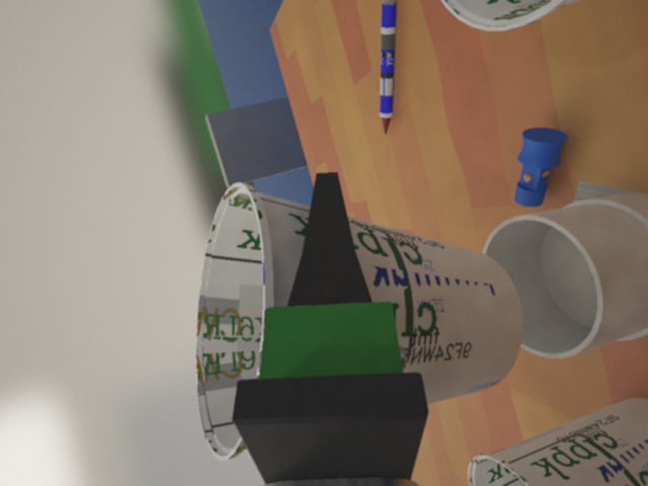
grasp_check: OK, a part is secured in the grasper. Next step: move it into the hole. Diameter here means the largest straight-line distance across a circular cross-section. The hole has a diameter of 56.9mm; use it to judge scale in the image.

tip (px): [463, 318]
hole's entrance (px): [531, 286]
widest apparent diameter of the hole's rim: 141 px
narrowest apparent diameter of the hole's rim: 105 px
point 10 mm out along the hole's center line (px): [513, 291]
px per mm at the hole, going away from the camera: 1.8
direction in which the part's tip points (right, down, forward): [0.89, 0.10, 0.44]
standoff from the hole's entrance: 37.0 mm
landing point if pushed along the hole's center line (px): [533, 299]
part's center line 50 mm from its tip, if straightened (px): [348, 350]
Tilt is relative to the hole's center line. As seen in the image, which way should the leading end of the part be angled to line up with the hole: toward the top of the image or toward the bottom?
top
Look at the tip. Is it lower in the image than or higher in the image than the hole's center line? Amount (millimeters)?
lower, 5.3 mm
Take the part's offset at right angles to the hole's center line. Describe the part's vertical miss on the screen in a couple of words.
Too far down
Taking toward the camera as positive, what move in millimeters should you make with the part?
1.8 mm
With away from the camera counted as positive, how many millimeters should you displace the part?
-1.8 mm
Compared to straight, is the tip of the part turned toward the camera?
No
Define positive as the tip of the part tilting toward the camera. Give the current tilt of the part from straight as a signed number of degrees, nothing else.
-10
